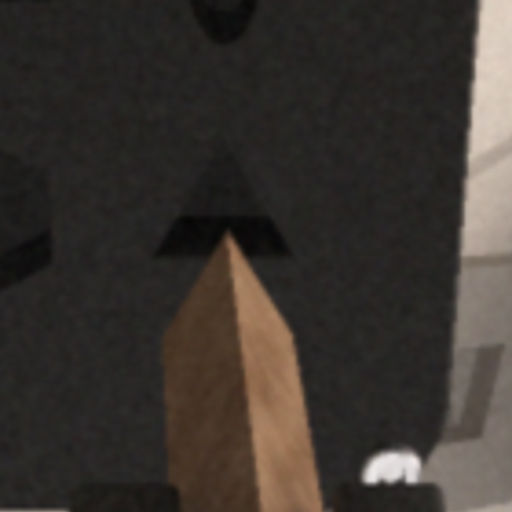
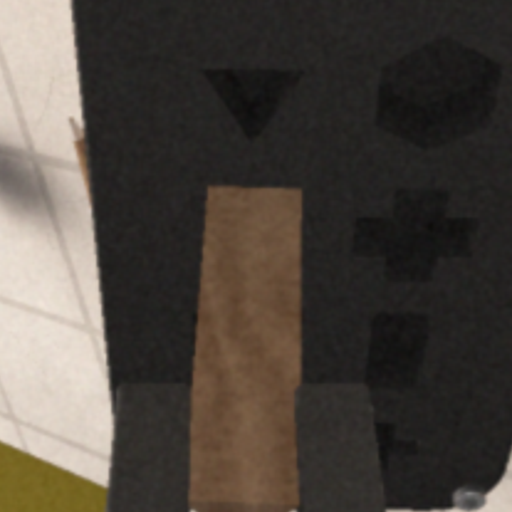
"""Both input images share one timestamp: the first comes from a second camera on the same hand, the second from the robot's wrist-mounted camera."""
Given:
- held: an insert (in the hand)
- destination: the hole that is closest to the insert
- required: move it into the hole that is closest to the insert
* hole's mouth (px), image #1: (223, 219)
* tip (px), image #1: (227, 302)
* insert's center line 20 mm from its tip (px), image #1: (240, 421)
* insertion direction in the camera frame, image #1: [-0.01, -0.54, 0.84]
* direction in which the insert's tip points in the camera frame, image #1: [-0.05, -0.55, 0.84]
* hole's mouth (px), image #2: (253, 95)
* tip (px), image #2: (254, 208)
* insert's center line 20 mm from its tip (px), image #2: (249, 331)
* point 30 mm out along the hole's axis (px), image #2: (256, 256)
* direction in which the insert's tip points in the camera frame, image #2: [0.05, -0.77, 0.64]
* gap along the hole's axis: 20.3 mm
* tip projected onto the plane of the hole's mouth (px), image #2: (252, 104)
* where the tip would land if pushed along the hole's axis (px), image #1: (225, 205)
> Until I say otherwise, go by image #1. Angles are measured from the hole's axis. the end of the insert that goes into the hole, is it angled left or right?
left
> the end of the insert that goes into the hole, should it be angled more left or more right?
right
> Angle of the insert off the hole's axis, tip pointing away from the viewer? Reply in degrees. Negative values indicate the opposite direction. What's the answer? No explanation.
0
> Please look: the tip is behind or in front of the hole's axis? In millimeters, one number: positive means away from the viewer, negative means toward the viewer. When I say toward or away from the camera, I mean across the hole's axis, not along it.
-1.3
